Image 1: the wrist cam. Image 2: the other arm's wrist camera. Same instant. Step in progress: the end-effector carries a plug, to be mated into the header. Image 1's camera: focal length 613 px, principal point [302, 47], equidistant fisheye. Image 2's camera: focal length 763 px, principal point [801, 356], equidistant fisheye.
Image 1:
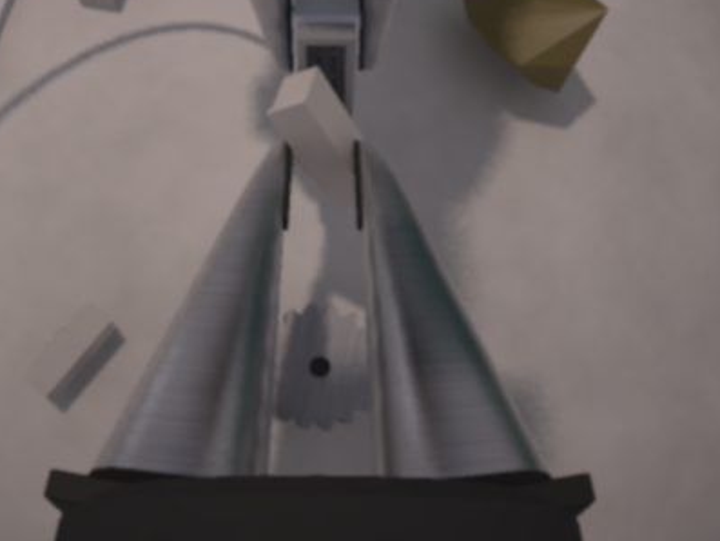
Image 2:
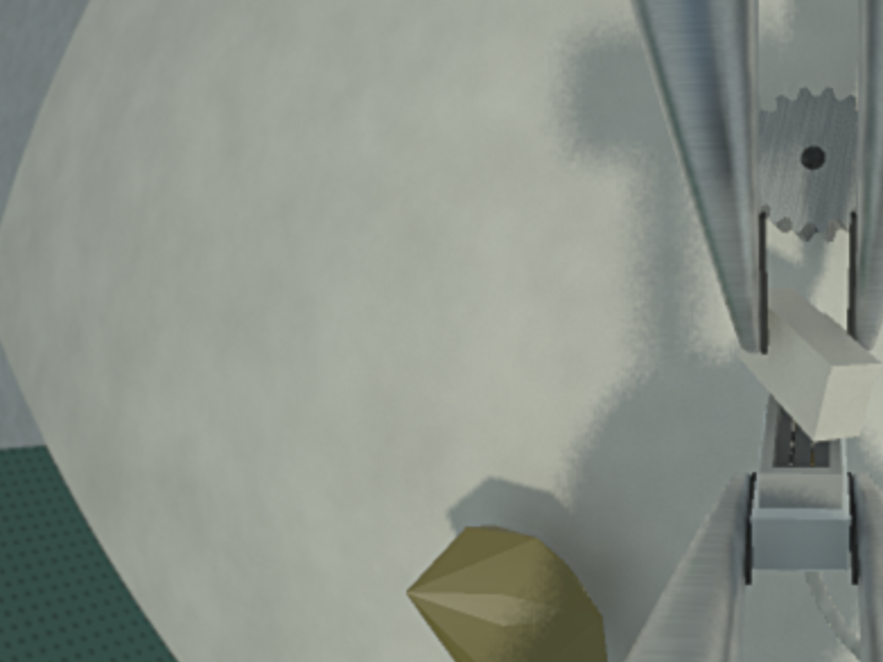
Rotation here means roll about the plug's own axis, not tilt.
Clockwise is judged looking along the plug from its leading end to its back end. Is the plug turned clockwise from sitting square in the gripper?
yes
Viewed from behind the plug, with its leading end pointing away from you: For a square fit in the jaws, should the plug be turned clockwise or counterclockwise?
clockwise
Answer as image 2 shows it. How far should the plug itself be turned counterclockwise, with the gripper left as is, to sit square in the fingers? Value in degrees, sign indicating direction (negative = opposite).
-29
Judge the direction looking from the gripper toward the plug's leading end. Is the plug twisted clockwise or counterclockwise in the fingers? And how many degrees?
counterclockwise, 29°
